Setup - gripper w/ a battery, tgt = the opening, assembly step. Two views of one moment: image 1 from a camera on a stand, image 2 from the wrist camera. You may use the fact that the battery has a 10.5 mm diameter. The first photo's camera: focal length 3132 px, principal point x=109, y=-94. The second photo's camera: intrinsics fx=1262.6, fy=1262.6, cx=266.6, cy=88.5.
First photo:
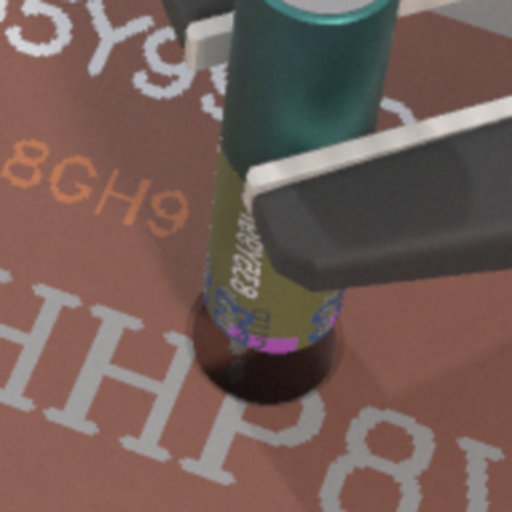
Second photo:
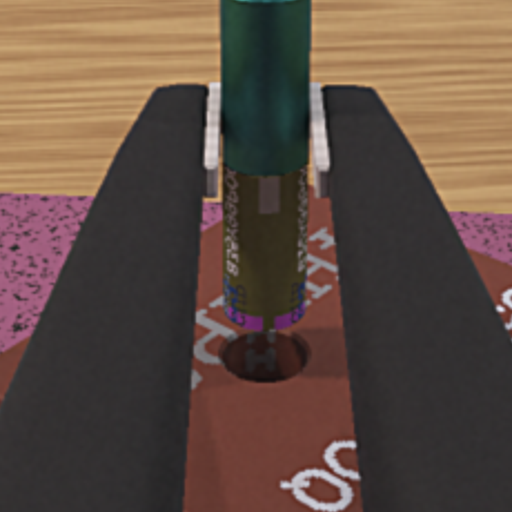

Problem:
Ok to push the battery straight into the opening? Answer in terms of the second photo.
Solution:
Yes. It's lined up and straight, so guide it straight in.
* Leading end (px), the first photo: x=273, y=292
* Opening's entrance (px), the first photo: x=264, y=336
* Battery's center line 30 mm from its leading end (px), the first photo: x=306, y=72
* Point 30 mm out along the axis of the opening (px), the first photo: x=299, y=124
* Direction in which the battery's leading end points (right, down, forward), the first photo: [-0.03, 0.59, 0.81]
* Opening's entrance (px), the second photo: x=264, y=353
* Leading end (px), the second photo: x=264, y=309
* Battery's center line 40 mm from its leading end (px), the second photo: x=265, y=15
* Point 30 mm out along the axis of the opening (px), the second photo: x=266, y=147
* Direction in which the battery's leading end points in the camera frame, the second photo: [0.00, 0.91, 0.42]
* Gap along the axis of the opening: 6.9 mm
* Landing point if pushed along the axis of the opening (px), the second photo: x=264, y=353
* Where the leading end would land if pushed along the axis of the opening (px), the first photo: x=265, y=336
